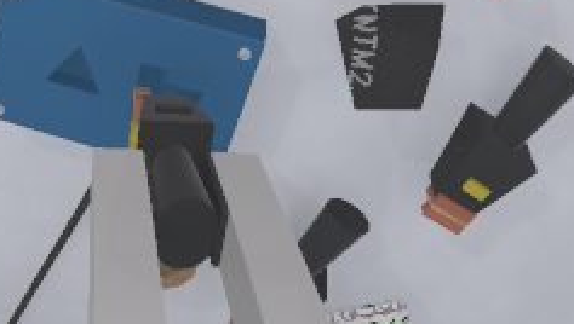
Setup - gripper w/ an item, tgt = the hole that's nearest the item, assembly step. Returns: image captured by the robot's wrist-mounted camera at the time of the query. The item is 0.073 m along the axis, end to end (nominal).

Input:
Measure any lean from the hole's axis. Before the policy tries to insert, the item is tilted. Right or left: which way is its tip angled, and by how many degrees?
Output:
Left, 11 degrees
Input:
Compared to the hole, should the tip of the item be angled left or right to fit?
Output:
Right.
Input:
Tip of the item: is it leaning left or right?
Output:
Left.
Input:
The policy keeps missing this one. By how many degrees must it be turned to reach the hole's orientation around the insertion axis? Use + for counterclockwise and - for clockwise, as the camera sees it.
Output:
-9°
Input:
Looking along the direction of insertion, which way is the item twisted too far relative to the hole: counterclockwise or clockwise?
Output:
counterclockwise
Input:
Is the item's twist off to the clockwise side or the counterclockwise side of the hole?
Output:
counterclockwise
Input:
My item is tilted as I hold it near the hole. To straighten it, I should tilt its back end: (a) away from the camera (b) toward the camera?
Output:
a
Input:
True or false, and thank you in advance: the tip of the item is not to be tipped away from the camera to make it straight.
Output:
True
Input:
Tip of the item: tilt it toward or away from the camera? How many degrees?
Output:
Toward, 14°
